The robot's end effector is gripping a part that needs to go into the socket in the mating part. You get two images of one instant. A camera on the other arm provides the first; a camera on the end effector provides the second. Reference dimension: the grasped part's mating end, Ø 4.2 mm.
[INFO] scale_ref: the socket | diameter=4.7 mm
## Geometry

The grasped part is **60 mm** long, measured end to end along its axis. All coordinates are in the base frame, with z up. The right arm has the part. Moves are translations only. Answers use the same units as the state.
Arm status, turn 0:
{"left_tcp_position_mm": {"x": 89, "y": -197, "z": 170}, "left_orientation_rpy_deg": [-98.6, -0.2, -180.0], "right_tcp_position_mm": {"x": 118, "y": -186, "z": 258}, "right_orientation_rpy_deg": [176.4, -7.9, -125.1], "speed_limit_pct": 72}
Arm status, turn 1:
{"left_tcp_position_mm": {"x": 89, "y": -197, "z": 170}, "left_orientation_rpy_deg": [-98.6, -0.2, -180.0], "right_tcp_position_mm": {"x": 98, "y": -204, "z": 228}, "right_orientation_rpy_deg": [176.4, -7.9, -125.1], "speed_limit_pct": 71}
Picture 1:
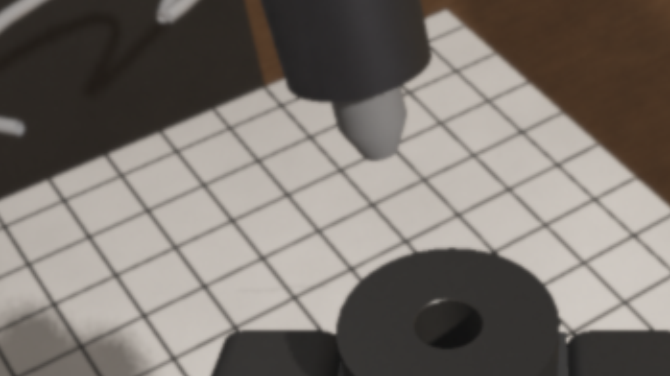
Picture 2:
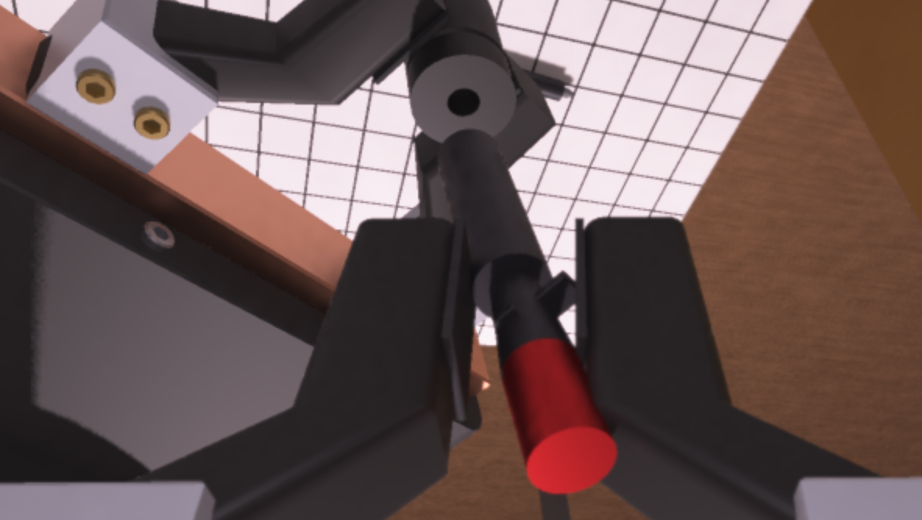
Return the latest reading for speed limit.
71%
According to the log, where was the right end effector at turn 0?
{"x": 118, "y": -186, "z": 258}
